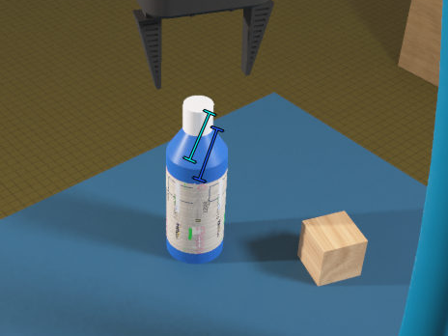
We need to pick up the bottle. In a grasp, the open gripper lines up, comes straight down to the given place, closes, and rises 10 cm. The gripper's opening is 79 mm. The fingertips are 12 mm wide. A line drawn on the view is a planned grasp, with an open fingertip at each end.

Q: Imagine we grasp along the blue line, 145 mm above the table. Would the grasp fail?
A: Yes
